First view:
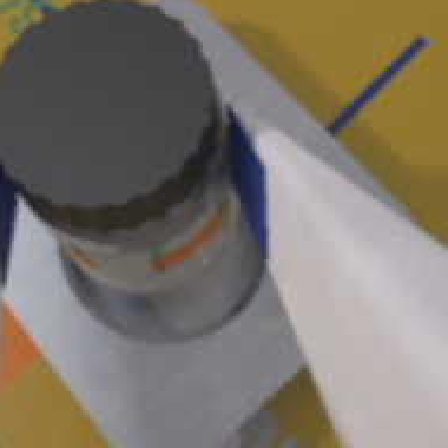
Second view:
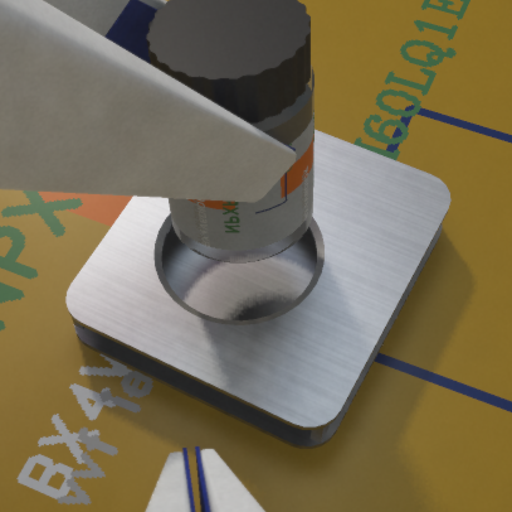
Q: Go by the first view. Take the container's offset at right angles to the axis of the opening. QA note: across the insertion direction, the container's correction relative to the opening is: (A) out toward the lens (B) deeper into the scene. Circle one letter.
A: A

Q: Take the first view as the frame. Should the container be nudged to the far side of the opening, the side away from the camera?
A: No

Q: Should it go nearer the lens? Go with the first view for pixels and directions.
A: Yes

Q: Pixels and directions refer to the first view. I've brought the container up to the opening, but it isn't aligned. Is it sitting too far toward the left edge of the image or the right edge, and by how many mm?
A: The left edge, 3.2 mm

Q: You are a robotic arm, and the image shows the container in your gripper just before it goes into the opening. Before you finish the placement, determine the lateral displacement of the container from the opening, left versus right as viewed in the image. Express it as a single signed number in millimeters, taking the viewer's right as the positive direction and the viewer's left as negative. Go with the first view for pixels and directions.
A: -3.2 mm

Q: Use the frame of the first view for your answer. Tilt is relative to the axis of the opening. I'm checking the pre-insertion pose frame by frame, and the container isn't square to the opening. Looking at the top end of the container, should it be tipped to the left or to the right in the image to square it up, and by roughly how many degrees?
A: To the right, about 9°

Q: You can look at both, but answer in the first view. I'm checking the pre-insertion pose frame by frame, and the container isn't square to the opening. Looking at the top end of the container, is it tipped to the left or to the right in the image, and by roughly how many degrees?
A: To the left, about 9°

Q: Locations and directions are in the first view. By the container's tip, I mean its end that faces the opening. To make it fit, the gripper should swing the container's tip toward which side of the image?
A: Left
